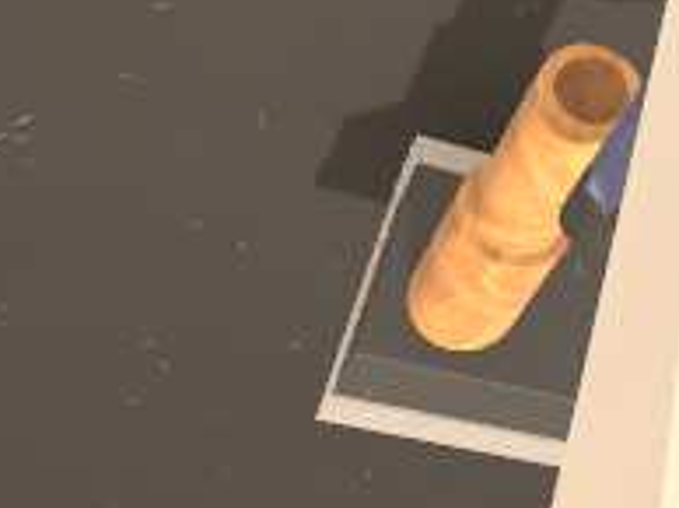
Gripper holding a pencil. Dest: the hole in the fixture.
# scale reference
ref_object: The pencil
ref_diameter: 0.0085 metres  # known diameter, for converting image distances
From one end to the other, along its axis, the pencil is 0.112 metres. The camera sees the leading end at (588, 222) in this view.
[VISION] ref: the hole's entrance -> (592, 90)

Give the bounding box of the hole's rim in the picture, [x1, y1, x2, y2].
[553, 57, 629, 124]
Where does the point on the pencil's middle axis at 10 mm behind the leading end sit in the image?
(613, 186)
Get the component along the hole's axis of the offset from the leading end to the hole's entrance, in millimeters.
3 mm
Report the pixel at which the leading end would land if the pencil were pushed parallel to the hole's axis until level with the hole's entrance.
(581, 233)
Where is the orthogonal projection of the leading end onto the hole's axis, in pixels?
(599, 78)
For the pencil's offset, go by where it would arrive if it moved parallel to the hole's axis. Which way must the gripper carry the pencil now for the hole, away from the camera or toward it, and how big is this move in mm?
Away from the camera, 20 mm.
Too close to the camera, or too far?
Too close.
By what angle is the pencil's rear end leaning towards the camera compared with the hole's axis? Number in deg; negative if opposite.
0.0
